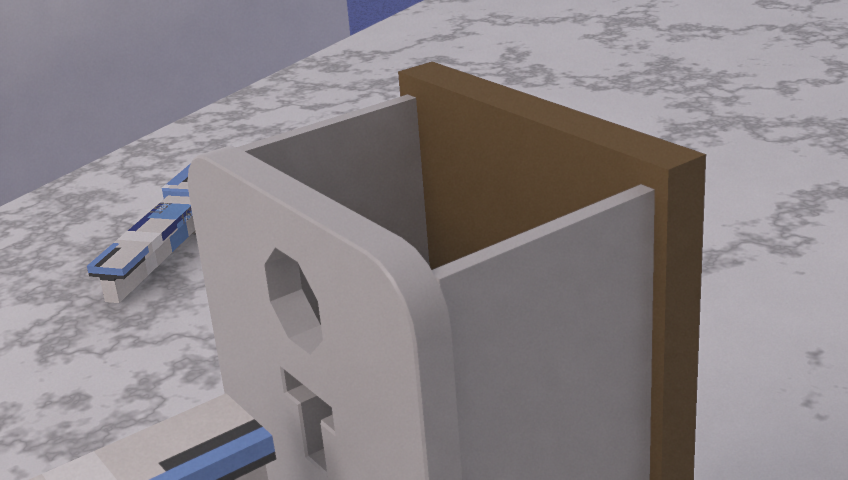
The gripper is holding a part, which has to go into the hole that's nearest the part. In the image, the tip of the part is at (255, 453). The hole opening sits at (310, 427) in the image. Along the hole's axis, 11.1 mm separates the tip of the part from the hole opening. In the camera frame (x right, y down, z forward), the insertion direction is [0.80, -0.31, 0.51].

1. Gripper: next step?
It's lined up and straight, so guide it straight in.
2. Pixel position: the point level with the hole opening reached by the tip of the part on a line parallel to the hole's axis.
(310, 427)
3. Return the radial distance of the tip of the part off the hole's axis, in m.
0.0000 m
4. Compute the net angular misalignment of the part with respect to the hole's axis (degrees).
0.7°
